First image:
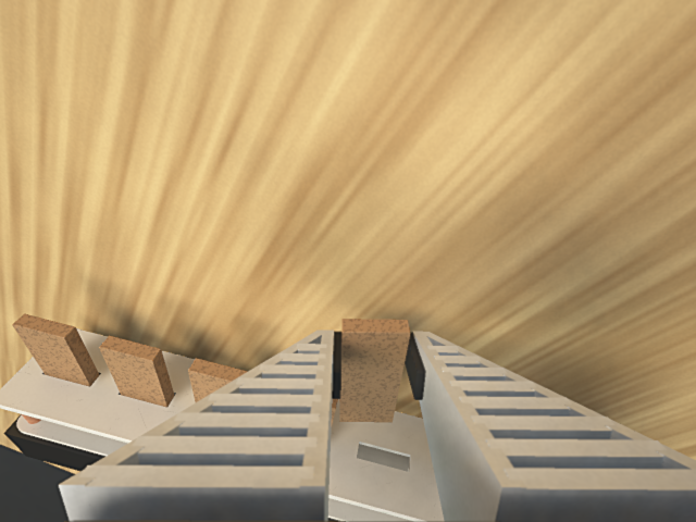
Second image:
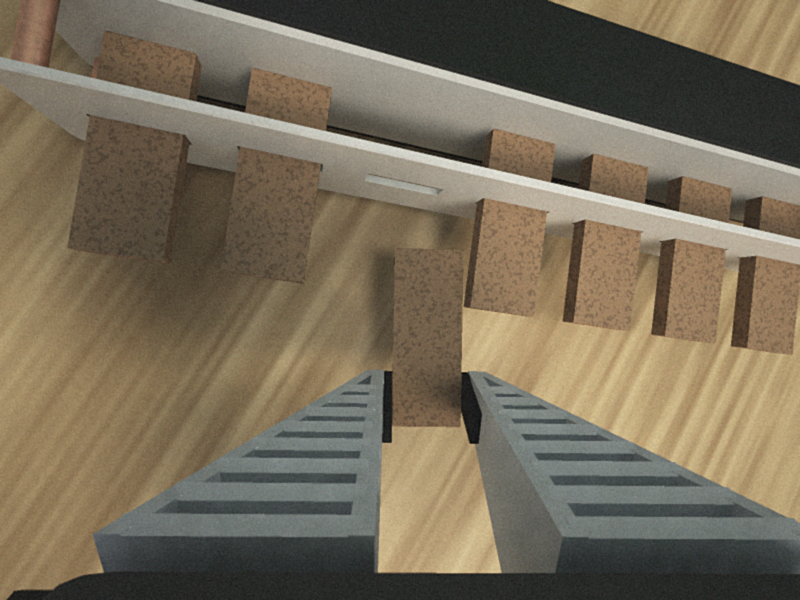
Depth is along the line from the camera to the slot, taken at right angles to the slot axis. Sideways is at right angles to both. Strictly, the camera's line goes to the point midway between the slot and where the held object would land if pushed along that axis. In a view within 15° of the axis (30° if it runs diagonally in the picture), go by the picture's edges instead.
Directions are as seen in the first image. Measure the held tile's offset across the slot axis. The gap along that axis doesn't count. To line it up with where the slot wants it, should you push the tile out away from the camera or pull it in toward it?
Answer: Pull in
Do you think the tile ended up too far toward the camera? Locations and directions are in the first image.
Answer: No
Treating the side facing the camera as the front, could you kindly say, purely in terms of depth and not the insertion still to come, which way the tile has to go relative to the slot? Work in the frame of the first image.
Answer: Toward the front
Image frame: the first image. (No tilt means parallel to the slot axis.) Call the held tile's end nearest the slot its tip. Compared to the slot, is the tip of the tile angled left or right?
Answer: Right.
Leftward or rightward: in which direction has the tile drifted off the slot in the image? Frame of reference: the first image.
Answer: Leftward
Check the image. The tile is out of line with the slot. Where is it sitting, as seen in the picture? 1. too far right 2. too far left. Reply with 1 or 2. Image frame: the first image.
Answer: 2
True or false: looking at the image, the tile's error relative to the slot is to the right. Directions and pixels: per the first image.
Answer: False
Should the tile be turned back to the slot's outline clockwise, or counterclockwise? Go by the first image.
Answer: clockwise
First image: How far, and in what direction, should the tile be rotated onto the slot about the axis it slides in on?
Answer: 11 degrees clockwise
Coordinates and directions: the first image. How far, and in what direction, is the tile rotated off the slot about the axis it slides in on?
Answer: 11 degrees counterclockwise
